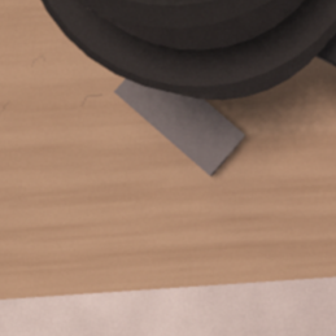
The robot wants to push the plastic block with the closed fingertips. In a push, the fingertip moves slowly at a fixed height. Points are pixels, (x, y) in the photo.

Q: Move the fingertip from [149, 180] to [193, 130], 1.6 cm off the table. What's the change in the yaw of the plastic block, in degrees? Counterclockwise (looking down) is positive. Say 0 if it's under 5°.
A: 23
